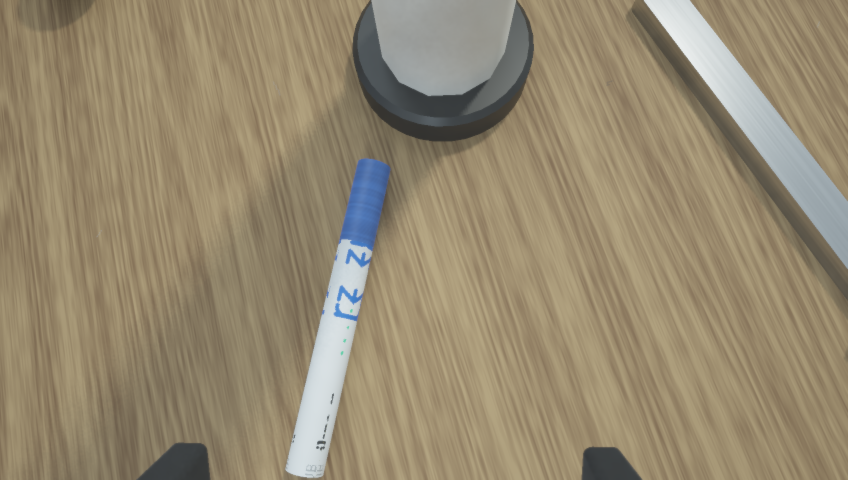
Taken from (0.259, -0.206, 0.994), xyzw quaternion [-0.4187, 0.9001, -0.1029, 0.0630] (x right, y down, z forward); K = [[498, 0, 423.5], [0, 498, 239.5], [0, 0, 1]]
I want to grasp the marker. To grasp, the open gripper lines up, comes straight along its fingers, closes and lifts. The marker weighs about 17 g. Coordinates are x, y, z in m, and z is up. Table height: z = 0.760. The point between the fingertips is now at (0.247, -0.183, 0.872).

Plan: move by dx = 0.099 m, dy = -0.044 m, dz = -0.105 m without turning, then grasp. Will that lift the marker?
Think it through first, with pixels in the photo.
Open fingertips: (267, 190) and (441, 189)
Their height above the table: 0.008 m
Way in: clear.
The fingers overlap it by 0.013 m from their tips.
Width at the pads: 0.016 m
Once gripped, the pads press on it about 10° from head-on.
Weight: about 17 g
Center of mass: (342, 307)
The pads can hold that.
Answer: Yes.

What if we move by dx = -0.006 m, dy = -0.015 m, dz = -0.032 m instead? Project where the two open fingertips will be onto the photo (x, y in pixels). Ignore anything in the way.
(311, 430) and (602, 432)

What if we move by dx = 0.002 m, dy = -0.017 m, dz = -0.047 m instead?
(312, 399) and (573, 401)

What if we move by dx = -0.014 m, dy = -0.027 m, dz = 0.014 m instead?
(328, 453) and (753, 457)

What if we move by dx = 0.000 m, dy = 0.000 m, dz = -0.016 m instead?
(236, 458) and (564, 461)
